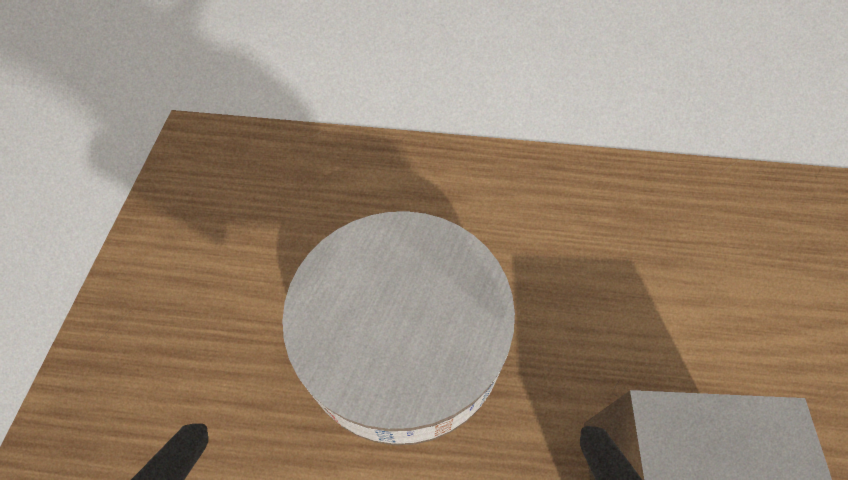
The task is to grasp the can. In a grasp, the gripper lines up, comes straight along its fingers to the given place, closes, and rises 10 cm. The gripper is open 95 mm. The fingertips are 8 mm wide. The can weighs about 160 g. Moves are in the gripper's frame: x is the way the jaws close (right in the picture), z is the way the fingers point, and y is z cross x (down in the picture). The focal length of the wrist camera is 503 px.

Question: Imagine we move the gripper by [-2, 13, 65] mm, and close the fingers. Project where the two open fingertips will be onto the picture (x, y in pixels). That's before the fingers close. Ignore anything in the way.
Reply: [277, 357] and [523, 359]

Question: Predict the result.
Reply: It's held firmly, and lifts cleanly.

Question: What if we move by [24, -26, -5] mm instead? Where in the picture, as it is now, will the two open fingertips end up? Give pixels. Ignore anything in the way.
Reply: [289, 350] and [700, 353]
